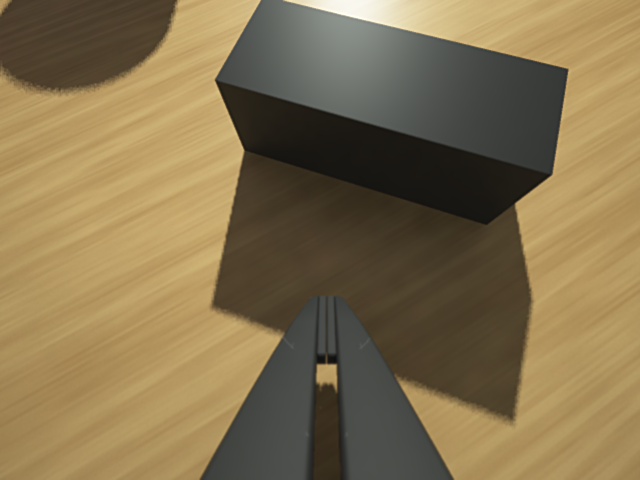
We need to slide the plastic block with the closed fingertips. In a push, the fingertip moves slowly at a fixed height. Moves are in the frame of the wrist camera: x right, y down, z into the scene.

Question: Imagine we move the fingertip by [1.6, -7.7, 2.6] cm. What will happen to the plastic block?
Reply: It slides, and turns clockwise by about 15° (seen from above).

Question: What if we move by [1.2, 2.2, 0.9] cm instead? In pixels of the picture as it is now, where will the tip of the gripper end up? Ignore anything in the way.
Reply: [359, 355]

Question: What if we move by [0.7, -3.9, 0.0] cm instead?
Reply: [346, 183]

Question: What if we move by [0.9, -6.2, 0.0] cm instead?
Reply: [354, 116]
